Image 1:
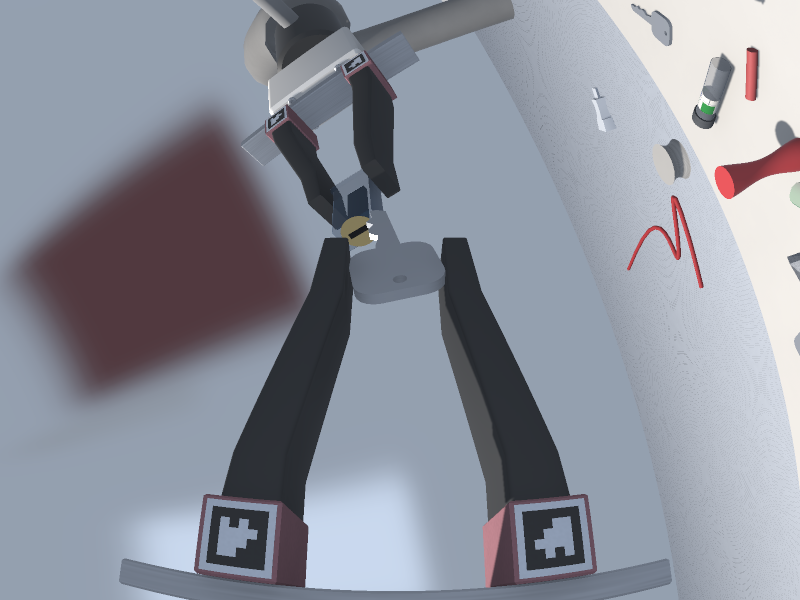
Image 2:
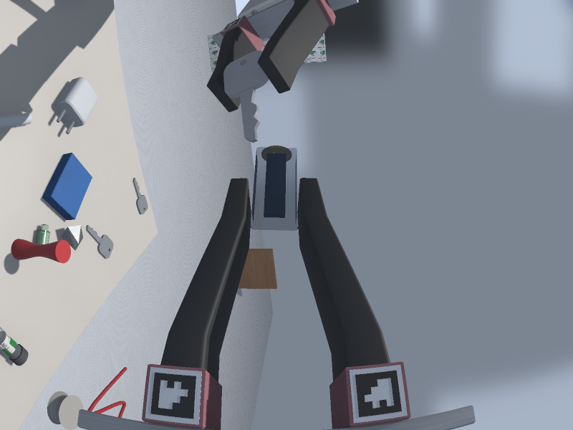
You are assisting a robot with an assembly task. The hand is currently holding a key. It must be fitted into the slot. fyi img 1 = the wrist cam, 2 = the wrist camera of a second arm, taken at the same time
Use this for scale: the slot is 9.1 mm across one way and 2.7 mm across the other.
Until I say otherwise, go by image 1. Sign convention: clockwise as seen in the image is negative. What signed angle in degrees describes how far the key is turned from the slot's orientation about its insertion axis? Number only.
-26
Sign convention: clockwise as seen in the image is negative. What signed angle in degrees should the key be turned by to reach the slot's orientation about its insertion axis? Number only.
26
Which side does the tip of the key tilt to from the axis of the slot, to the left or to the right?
Left
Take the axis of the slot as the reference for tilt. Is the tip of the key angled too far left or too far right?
Too far left
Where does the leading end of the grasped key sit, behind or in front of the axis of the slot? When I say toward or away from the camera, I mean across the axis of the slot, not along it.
In front
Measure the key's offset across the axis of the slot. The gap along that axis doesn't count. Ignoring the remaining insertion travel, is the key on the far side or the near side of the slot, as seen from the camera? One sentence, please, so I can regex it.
It is on the near side.
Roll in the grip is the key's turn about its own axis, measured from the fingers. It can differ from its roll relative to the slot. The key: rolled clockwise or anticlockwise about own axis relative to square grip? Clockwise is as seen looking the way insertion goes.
Anticlockwise
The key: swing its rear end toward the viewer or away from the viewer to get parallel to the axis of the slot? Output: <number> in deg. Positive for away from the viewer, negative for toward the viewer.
10
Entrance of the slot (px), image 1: (359, 231)
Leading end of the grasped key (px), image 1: (373, 213)
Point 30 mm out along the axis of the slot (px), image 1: (361, 280)
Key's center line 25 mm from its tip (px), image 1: (384, 240)
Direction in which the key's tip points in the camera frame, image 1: [-0.17, -0.54, 0.83]
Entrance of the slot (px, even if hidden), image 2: (276, 154)
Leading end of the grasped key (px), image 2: (254, 140)
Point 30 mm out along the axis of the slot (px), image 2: (278, 109)
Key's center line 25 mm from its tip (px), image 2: (249, 100)
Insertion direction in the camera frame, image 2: [-0.02, 0.90, -0.43]
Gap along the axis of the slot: 3.7 mm
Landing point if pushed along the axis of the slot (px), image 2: (253, 147)
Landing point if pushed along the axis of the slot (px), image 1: (373, 208)
